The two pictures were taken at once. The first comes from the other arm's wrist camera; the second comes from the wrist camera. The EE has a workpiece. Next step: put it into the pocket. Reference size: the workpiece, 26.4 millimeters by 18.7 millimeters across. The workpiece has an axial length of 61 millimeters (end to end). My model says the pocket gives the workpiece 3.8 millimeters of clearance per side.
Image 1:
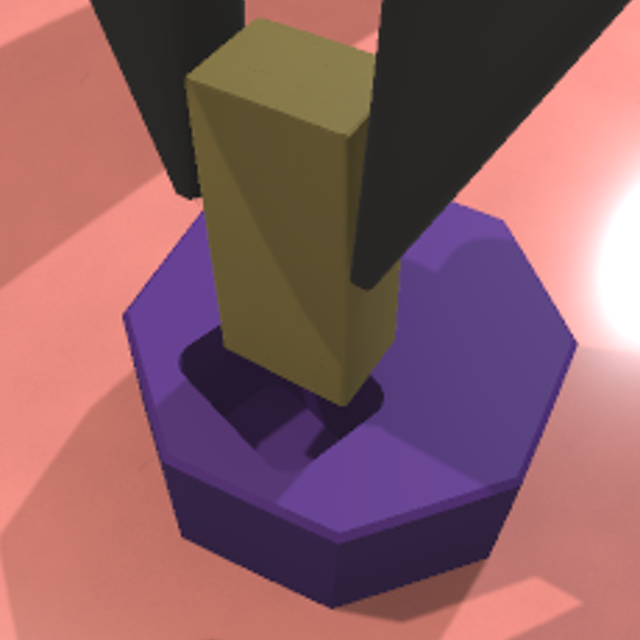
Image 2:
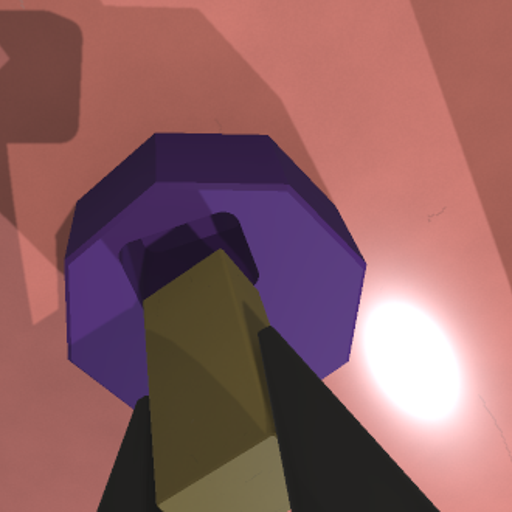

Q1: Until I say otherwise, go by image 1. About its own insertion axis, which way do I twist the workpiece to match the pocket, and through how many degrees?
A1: Clockwise, through 16.3 degrees.
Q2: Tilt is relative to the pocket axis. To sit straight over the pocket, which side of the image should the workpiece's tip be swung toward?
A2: Left
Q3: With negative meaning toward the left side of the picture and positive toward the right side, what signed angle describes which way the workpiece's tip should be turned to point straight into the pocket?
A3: -2.2°
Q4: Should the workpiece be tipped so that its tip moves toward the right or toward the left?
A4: Its tip should move toward the left.
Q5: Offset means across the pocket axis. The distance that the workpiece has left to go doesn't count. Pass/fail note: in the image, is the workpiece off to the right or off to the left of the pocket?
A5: Off to the right
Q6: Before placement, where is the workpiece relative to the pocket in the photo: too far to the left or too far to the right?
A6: It's too far to the right.
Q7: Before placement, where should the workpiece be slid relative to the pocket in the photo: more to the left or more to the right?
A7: It should be slid more to the left.
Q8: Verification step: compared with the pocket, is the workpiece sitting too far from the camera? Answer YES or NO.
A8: YES
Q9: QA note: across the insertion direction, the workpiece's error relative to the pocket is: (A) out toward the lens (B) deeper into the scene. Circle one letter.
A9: B
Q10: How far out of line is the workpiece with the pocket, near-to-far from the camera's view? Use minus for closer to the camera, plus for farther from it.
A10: +5 mm
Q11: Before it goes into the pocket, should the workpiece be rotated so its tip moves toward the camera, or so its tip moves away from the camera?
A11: It should be rotated so its tip moves away from the camera.
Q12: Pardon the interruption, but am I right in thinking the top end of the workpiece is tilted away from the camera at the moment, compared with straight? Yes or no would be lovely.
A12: Yes
